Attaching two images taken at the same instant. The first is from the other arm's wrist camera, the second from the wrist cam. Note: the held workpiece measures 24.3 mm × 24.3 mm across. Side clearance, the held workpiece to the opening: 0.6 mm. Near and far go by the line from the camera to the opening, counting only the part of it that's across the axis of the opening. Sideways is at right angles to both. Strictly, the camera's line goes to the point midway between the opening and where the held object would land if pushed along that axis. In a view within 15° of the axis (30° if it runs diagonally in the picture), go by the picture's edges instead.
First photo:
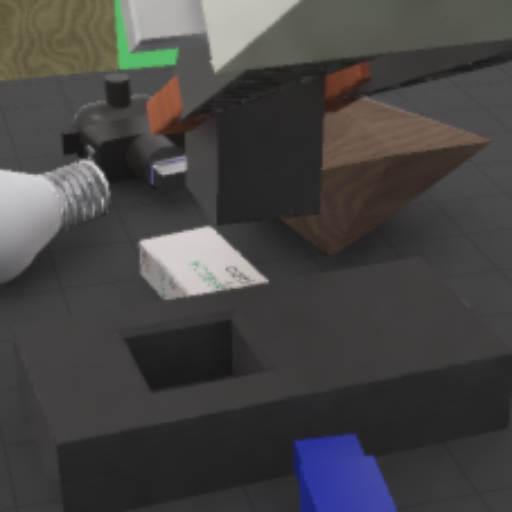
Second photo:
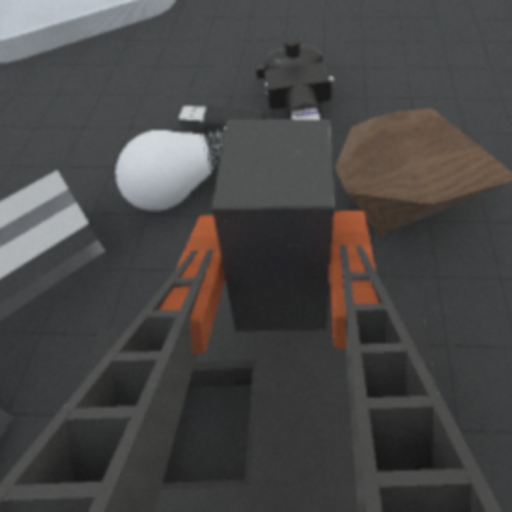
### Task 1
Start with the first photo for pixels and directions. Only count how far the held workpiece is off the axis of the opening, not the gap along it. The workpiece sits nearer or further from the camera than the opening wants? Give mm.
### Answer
Further, 31 mm.
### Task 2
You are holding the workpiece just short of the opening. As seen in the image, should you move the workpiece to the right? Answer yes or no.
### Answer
No
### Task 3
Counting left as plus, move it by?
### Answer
14 mm
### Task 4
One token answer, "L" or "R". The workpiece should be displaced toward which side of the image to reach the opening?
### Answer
L
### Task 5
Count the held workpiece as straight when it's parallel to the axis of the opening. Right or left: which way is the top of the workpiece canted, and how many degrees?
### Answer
Right, 2 degrees
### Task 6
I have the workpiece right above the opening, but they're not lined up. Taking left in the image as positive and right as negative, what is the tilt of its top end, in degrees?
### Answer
-2°
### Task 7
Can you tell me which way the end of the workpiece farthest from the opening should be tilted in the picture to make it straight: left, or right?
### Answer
Left
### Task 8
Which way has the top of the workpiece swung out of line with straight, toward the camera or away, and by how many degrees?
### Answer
Away from the camera, 2°
